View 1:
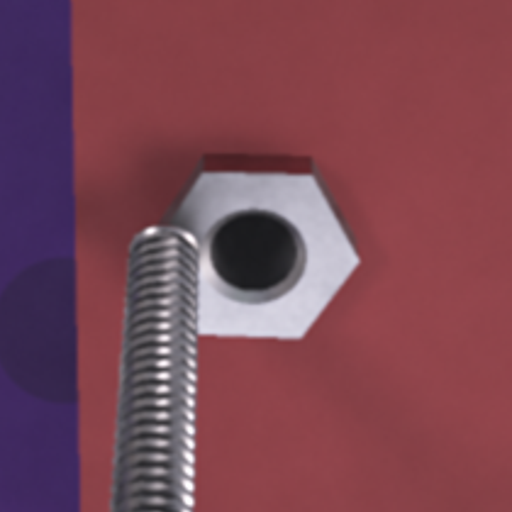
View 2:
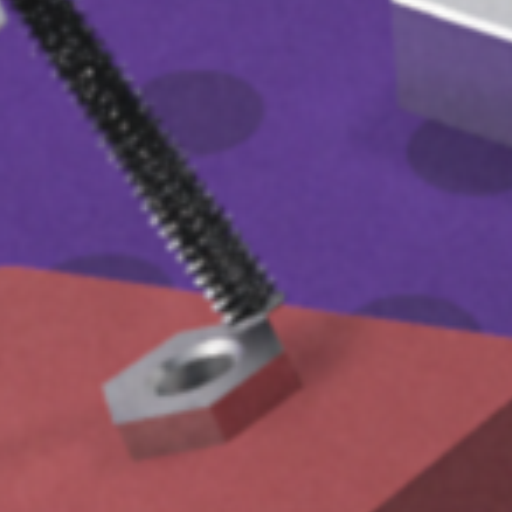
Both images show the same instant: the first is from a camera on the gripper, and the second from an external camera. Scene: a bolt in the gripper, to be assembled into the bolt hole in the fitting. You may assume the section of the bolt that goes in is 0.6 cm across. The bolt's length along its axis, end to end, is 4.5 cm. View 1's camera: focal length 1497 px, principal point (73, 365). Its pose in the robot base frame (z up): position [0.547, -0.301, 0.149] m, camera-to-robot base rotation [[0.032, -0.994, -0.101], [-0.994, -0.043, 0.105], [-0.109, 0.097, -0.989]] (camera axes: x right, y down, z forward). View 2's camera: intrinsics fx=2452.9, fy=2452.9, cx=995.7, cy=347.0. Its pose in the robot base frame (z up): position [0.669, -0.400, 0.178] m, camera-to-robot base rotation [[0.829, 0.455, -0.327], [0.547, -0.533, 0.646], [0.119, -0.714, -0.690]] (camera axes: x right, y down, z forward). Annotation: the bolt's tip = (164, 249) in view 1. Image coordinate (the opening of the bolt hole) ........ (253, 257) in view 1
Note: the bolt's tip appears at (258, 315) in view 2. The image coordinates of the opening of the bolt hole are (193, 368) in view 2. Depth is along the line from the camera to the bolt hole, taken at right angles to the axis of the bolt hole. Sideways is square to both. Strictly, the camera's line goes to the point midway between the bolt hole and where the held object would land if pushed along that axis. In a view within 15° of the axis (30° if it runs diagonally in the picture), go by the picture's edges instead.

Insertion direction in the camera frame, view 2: [0.25, 0.84, 0.48]
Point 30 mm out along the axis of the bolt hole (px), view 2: (40, 54)
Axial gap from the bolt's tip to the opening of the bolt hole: 1 mm
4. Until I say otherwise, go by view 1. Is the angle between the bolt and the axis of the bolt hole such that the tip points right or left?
Left
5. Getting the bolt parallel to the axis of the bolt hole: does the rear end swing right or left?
Left
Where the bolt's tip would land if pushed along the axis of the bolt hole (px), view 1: (165, 244)
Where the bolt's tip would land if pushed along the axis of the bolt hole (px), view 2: (262, 324)
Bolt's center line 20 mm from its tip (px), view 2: (123, 121)
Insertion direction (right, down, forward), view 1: [0.11, -0.52, 0.85]
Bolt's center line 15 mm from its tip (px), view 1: (157, 384)
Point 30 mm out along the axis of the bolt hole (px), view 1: (248, 465)
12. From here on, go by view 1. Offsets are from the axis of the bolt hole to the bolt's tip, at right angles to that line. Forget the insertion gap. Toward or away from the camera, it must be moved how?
Away from the camera
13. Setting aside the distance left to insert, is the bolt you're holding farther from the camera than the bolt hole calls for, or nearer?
Nearer
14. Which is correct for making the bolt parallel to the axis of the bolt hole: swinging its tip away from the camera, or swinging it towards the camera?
Away
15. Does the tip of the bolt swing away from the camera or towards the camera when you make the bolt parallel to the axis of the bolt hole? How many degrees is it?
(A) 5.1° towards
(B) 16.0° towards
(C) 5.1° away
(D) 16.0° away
D
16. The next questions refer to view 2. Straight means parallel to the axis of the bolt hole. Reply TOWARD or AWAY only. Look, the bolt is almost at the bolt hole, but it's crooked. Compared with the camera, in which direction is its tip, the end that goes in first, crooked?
TOWARD
